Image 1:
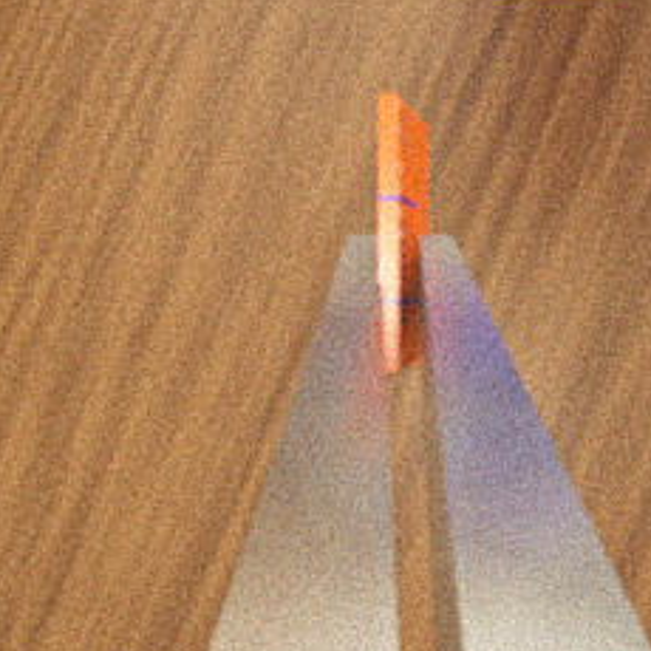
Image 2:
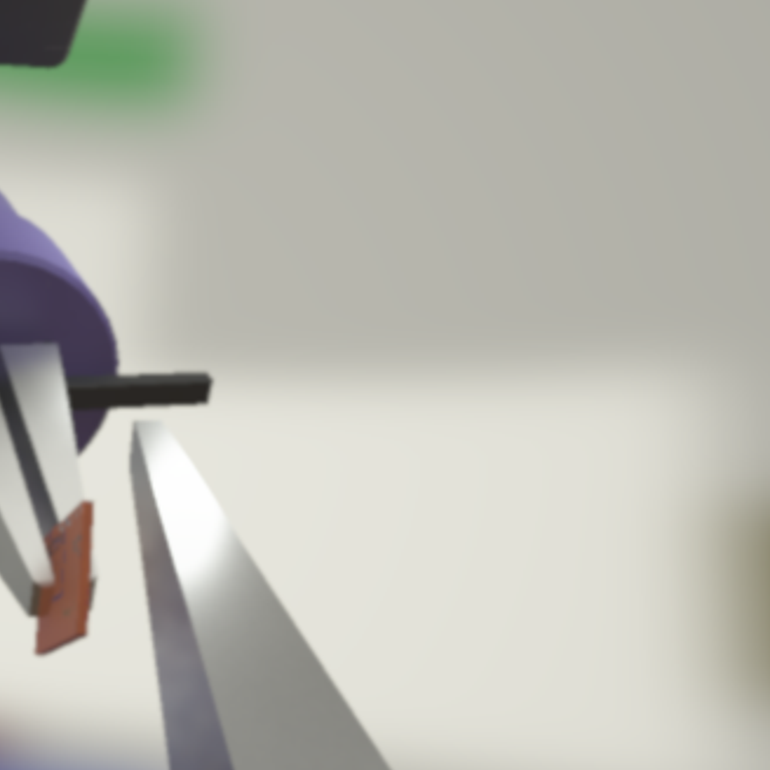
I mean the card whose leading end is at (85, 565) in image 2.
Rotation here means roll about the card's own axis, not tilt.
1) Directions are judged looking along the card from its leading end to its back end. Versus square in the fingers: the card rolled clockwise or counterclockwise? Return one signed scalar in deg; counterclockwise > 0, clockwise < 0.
-12
